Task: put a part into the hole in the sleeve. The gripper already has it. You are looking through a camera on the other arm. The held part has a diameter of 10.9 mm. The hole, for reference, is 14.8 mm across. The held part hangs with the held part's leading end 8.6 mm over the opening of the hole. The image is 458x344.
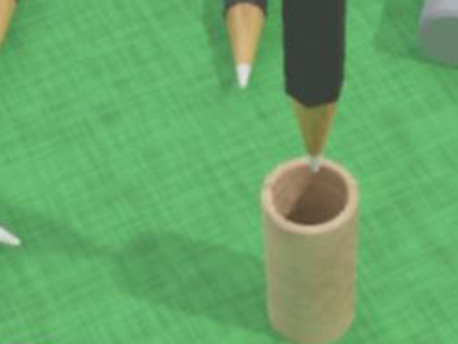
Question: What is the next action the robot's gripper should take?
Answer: It's lined up and straight, so guide it straight in.
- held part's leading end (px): (315, 169)
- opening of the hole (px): (309, 193)
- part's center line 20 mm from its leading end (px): (314, 96)
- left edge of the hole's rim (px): (270, 194)
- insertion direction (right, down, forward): [0.04, 0.57, 0.82]
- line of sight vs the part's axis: 39 degrees
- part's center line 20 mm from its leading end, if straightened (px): (314, 96)
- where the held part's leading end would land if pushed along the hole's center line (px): (315, 198)
